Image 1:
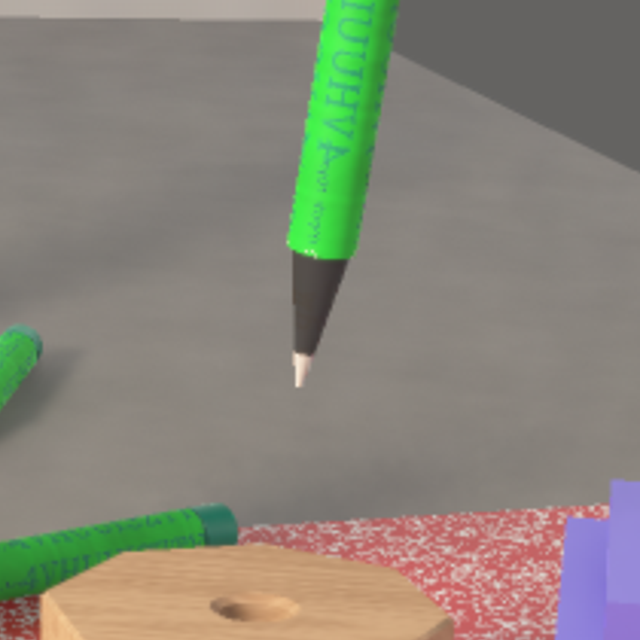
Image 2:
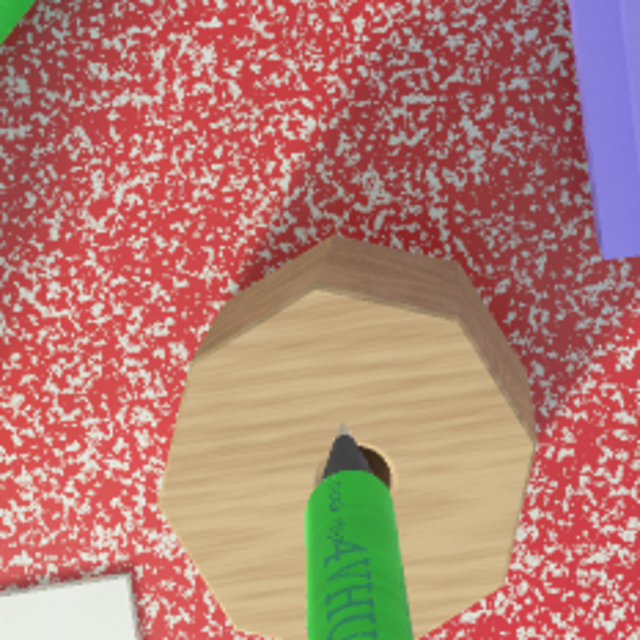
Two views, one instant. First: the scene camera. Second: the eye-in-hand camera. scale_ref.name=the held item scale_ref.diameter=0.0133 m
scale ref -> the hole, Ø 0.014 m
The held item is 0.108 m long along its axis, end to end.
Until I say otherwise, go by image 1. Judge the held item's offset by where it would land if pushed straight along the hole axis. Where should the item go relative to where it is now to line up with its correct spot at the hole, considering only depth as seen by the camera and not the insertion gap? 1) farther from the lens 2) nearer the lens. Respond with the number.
2
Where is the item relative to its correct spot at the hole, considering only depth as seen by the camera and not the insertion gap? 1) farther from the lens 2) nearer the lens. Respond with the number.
1
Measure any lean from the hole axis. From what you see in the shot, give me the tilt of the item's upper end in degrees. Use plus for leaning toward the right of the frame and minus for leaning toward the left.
7°
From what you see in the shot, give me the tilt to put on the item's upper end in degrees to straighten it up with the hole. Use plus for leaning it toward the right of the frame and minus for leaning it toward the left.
-7°
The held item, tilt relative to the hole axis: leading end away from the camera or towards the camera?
away
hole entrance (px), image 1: (254, 607)
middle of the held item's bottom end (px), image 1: (298, 386)
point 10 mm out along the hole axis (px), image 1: (256, 556)
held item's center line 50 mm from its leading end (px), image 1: (340, 134)
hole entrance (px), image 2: (356, 483)
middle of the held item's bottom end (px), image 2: (342, 426)
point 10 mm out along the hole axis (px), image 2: (352, 507)
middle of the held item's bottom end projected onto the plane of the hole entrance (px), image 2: (359, 351)
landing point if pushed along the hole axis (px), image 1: (291, 566)
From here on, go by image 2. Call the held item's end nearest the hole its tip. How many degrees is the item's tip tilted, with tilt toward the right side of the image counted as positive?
-8°
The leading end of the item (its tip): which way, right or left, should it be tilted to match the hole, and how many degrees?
Right, 8°
